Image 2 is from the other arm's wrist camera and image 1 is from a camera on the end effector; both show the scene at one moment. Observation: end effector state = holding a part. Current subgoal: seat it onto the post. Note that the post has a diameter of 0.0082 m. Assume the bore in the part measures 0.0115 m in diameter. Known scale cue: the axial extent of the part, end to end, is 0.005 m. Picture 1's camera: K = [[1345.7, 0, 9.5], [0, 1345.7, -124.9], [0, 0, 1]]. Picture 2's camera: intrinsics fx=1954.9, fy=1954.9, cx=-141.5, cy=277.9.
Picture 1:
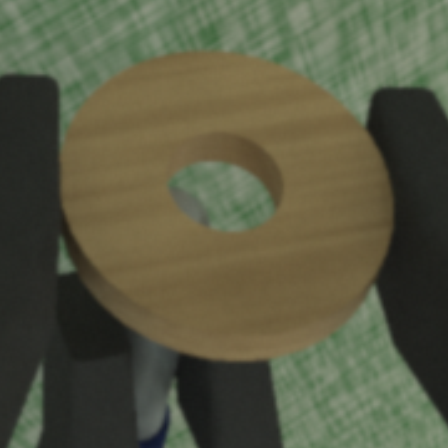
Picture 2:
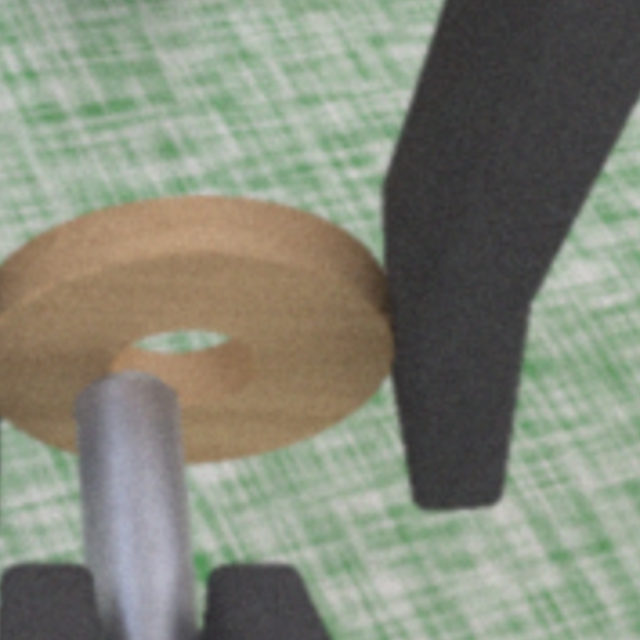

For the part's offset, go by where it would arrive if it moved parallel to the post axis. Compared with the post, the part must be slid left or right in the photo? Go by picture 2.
Left
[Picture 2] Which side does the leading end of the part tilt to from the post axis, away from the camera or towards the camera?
towards
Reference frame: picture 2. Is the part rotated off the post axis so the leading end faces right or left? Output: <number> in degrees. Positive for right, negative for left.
-1
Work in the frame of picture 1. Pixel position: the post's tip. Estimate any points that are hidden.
[171, 216]
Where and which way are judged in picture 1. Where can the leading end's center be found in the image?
[218, 209]
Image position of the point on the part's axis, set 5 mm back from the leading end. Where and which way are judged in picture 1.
[224, 180]
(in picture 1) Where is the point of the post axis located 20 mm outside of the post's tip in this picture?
[192, 106]
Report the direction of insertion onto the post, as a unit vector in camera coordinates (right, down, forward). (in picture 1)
[-0.01, 0.68, 0.73]
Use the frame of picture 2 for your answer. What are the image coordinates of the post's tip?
[125, 388]
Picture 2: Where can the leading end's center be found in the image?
[183, 369]
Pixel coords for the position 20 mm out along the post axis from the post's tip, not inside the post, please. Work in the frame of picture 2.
[109, 174]
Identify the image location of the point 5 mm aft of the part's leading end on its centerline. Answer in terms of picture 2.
[179, 315]
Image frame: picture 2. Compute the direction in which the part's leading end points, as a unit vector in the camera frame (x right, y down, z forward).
[-0.02, 0.83, -0.55]
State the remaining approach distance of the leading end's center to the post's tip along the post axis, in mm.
1.2 mm
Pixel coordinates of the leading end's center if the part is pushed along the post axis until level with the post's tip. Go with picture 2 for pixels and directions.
[185, 383]
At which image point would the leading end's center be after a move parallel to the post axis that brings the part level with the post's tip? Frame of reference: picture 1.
[216, 215]
